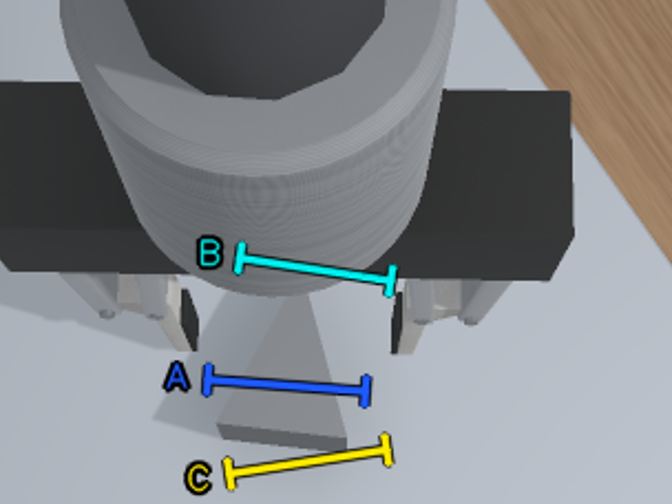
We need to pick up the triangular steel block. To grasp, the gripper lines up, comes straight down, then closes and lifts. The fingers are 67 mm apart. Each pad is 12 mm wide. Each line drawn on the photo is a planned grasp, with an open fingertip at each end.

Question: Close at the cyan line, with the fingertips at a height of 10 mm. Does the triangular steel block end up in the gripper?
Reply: No
